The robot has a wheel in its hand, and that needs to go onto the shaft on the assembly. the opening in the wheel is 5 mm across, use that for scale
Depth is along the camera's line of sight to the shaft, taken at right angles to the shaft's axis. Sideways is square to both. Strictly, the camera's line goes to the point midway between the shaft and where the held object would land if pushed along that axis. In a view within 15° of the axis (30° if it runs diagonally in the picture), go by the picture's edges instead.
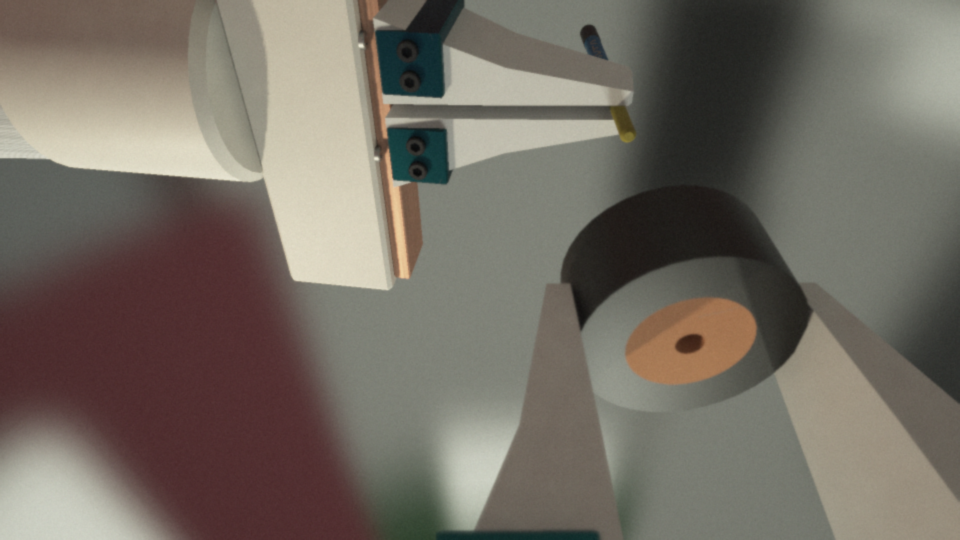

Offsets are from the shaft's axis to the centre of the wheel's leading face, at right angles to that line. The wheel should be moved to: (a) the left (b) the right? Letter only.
b
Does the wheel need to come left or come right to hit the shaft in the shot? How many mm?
Right, 3 mm
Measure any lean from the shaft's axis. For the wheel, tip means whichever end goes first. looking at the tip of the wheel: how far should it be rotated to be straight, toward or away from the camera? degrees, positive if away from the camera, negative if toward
+2°
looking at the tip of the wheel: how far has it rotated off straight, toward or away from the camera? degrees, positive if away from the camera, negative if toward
-2°
